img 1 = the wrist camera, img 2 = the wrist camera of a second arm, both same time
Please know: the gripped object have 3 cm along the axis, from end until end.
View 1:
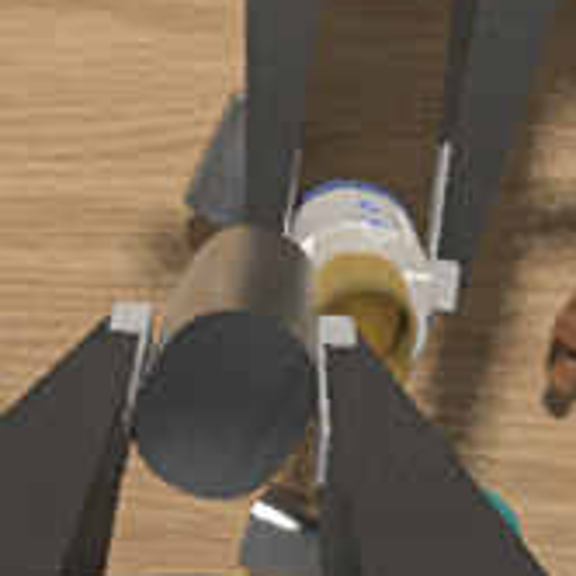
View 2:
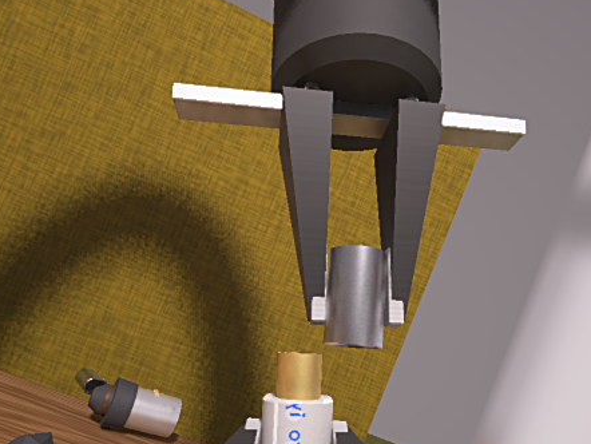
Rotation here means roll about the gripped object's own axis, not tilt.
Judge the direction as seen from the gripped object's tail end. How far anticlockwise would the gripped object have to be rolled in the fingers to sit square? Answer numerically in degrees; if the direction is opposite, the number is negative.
24.8
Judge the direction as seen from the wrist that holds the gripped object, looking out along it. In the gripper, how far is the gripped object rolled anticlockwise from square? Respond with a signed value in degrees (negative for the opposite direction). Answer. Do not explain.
-24.8
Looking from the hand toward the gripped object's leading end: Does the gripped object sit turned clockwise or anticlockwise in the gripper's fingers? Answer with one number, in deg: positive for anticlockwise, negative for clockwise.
-24.8
